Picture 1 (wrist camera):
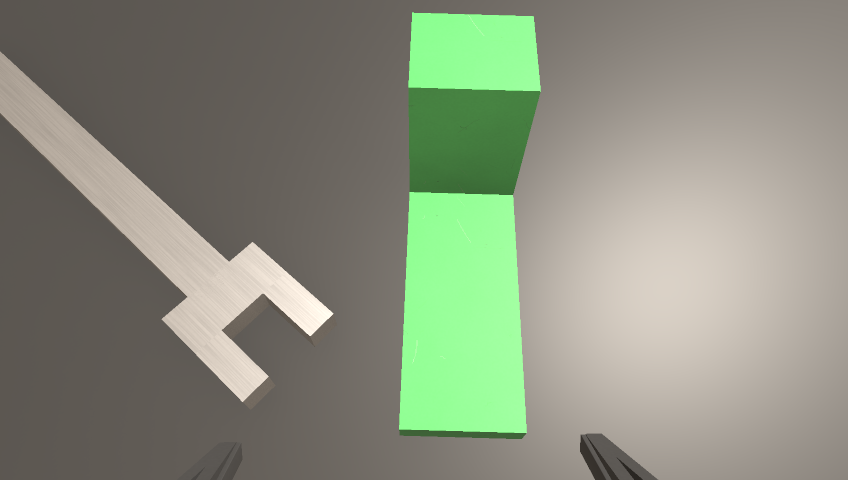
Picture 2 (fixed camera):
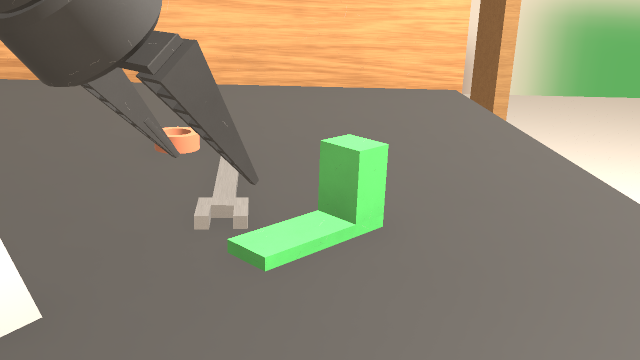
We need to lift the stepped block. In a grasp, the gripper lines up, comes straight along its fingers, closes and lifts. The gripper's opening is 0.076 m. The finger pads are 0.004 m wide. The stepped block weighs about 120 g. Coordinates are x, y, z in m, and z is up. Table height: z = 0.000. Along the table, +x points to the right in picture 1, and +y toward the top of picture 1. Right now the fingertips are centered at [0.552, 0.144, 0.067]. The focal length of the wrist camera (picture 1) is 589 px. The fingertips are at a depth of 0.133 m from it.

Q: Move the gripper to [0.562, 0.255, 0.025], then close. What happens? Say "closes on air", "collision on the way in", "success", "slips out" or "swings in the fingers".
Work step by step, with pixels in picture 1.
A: Open fingertips: [340, 161] and [539, 159]
Their height above the table: 0.025 m
Way in: clear.
The fingers overlap it by 0.013 m from their tips.
Width at the pads: 0.040 m
Once gripped, the pads press on it head-on.
Weight: about 120 g
Center of mass: [464, 173]
The pads can hold that.
Answer: success

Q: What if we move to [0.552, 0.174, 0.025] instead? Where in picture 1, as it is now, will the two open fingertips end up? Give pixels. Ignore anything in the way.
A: [291, 371] and [534, 366]

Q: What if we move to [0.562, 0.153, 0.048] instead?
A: [303, 425] and [593, 418]

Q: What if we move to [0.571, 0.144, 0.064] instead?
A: [327, 453] and [655, 445]

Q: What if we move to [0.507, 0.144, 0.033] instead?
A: [109, 471] and [387, 465]
